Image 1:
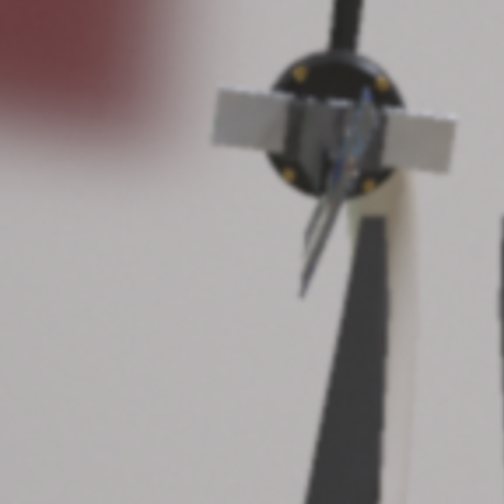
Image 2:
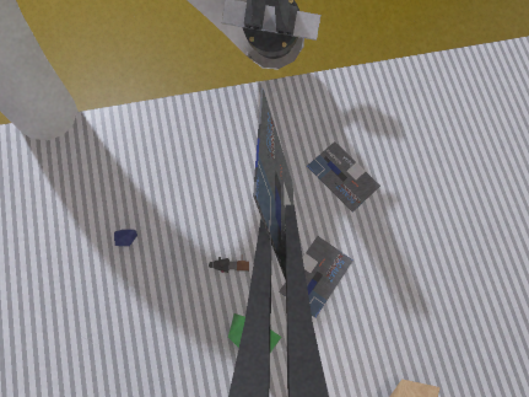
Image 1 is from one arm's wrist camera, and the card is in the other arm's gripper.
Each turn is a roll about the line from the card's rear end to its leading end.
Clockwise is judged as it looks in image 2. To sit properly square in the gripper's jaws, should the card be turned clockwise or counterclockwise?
Clockwise

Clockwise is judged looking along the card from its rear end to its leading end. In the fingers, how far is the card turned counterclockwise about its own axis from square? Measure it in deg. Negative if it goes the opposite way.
16
